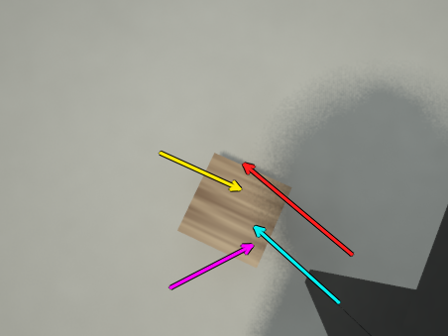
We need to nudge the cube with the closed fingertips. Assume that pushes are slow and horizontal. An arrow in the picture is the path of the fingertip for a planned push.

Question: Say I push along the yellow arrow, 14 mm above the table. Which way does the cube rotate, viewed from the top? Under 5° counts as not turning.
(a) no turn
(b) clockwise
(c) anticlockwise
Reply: b
